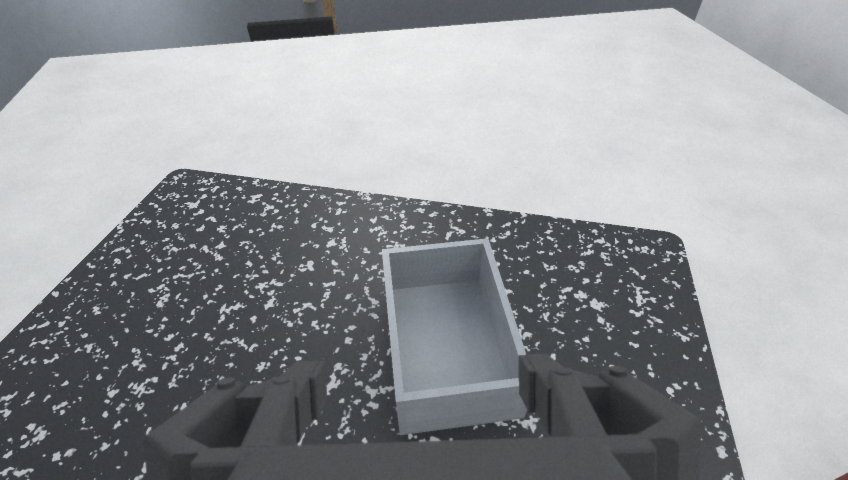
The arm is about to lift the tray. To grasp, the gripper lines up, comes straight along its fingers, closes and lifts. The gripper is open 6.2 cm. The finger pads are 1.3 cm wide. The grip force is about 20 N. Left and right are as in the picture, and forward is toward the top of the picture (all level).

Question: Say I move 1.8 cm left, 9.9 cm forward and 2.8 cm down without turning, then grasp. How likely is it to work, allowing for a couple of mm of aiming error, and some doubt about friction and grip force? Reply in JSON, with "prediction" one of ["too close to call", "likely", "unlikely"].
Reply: {"prediction": "unlikely"}

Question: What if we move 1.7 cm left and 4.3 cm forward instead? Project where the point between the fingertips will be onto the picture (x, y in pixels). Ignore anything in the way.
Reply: (378, 276)

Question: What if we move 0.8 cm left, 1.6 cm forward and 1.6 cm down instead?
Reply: (401, 359)

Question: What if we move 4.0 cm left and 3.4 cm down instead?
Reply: (317, 422)

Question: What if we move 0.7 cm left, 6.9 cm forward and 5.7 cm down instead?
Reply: (410, 307)
